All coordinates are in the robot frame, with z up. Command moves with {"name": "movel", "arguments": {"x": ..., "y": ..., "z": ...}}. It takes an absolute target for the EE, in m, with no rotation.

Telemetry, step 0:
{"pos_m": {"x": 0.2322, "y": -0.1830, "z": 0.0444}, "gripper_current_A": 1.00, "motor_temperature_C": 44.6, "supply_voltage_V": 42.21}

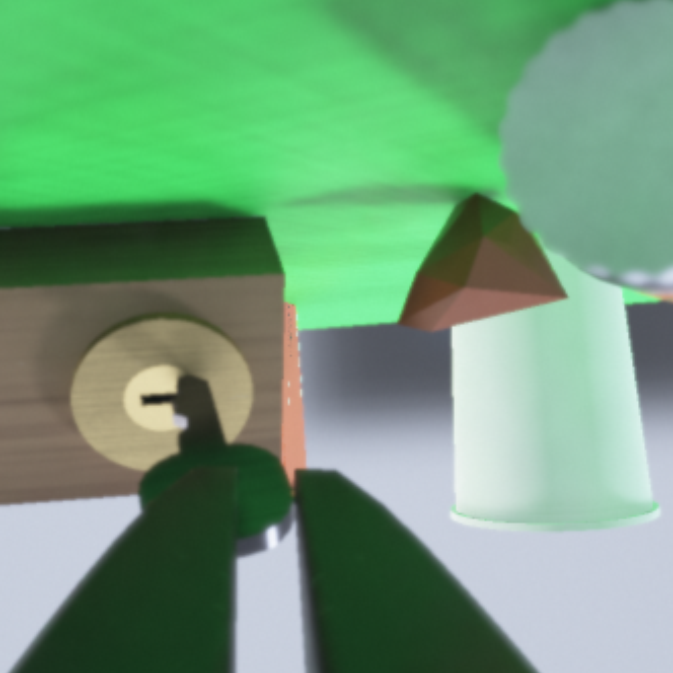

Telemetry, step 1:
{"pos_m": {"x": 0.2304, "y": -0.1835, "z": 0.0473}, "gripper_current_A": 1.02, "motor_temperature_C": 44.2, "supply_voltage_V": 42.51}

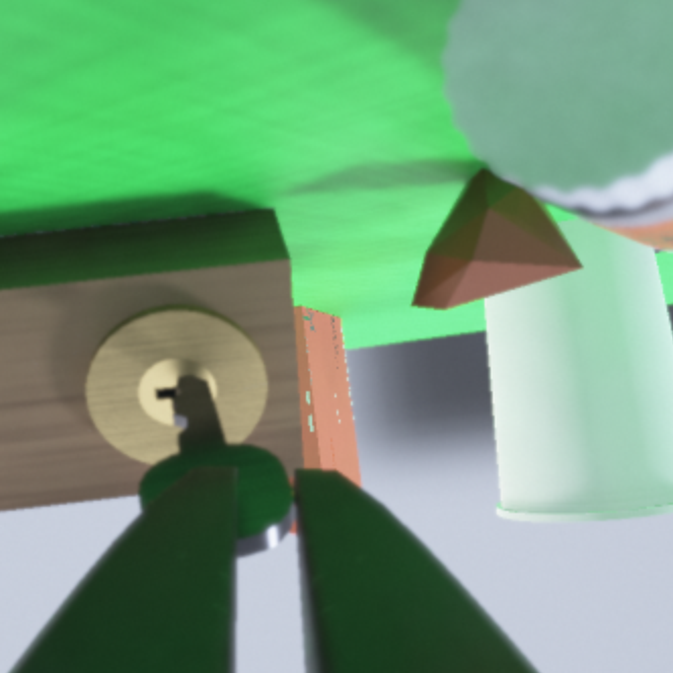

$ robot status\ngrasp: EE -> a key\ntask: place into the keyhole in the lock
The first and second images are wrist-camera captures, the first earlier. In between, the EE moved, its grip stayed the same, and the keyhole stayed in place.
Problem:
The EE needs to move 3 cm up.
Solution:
{"name": "movel", "arguments": {"x": 0.2304, "y": -0.1835, "z": 0.0773}}
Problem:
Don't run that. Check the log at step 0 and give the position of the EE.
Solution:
{"x": 0.2322, "y": -0.1830, "z": 0.0444}
